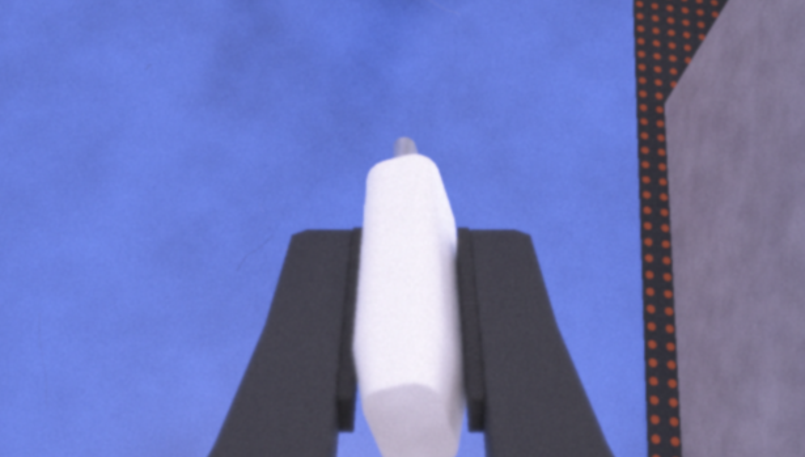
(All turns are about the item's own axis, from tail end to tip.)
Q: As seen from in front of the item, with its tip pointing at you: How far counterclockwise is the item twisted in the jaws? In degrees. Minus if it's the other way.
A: -17
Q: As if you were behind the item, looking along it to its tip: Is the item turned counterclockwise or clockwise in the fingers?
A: counterclockwise
